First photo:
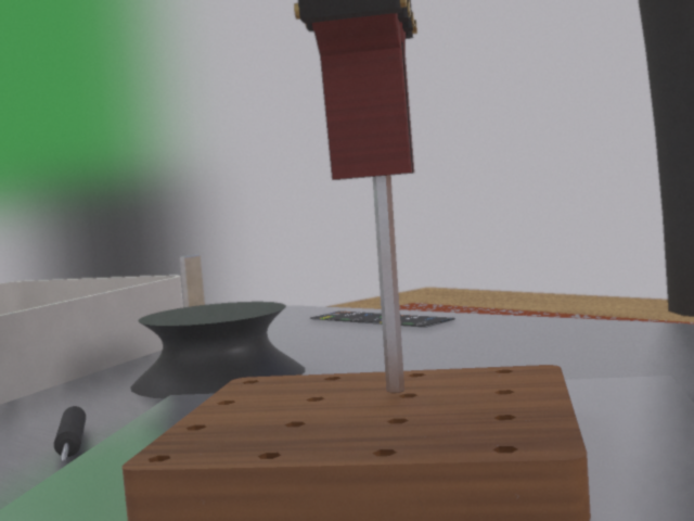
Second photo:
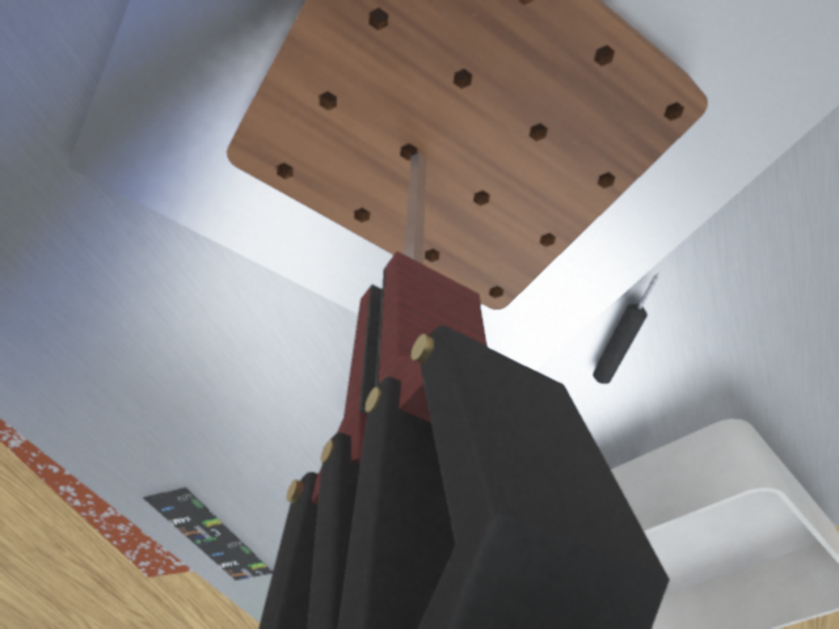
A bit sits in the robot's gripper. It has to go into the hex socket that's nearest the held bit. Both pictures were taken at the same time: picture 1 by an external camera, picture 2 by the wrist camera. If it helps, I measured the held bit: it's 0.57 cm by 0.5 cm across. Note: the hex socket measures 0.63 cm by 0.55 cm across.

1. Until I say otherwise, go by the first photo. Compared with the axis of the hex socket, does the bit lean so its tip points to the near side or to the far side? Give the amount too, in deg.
1.0 deg to the near side
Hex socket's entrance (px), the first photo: (408, 395)
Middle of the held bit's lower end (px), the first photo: (395, 391)
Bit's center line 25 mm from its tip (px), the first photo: (390, 311)
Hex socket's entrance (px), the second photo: (408, 152)
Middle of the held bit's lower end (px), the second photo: (418, 160)
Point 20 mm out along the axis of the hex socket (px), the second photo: (407, 183)
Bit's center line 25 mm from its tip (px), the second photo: (416, 201)
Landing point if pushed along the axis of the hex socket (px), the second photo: (418, 158)
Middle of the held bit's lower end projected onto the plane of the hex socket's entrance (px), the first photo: (396, 396)

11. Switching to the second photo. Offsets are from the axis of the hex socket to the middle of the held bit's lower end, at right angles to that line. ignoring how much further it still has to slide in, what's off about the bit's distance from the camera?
it's too far
